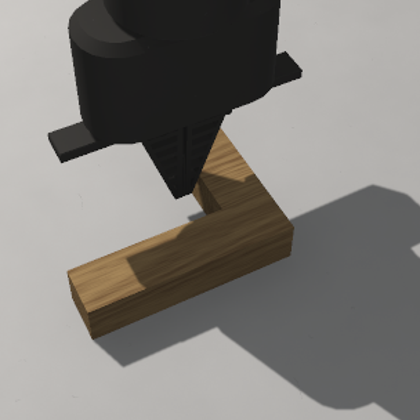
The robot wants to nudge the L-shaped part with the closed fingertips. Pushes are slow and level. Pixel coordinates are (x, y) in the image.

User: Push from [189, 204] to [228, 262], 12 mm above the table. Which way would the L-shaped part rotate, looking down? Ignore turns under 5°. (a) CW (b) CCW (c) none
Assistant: c
